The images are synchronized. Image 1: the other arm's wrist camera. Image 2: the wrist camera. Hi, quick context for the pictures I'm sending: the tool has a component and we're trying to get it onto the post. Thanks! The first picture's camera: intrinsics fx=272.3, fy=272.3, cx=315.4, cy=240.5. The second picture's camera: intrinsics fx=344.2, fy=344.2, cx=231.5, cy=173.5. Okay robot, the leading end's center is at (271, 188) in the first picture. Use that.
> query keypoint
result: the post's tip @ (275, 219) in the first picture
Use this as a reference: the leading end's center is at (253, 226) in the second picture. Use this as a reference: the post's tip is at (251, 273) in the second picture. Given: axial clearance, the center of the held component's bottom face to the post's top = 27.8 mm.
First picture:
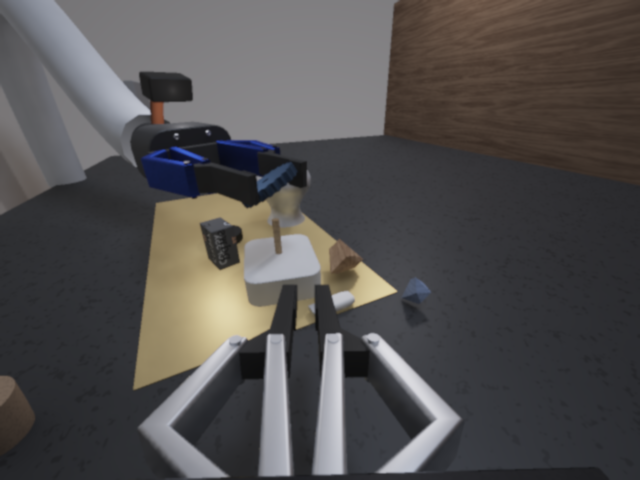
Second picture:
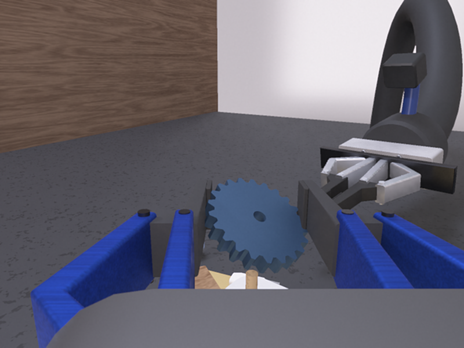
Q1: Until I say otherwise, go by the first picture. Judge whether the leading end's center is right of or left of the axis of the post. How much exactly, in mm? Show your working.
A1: Leading end at (271, 188), post at (275, 219)
Gap along the axis ≈ 27.8 mm
Pushed straight on, it lands at (274, 219)
Its miss has a component of 0.9 px left
Scale that way ≈ 1.14 px/mm
Offset = 0.9 / 1.14 = 0.8 mm
Answer: left, 0.8 mm

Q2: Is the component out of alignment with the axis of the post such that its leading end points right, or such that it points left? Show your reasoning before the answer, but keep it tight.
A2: Leading end at (271, 188)
10 mm back along its center line: (263, 178)
If it were straight, that would be at (269, 177)
The difference has a component of 6.2 px left
At about 1.23 px/mm, that's 6.2 / 1.23 = 5.0 mm
Its back end leans asin(5.0 / 10) = 30° that way, so its leading end points right
Answer: right

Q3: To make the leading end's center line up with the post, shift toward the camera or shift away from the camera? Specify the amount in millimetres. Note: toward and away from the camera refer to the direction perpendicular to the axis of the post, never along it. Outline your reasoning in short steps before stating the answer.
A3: The first picture: leading end at (271, 188), post at (275, 219)
The second picture: leading end at (253, 226), post at (251, 273)
Let g be the gap along the axis, d the offset away from the first picture's camera, and s the offset to the right in the first picture
s ≈ -0.8 mm
In the first picture it looks 25.9 mm out along the axis: 0.92 g + 0.39 d = 25.9
In the second picture it looks 22.5 mm out along the axis: 0.83 g - 0.45 d + 0.32 s = 22.5
Solving: g = 27.8 mm, d = 0.8 mm
Answer: toward, 0.8 mm
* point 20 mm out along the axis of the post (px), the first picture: (273, 198)
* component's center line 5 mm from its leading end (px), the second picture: (257, 220)
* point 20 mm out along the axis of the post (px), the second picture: (252, 239)
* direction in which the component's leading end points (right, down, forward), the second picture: [-0.35, 0.71, 0.60]
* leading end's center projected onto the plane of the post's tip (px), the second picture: (252, 274)
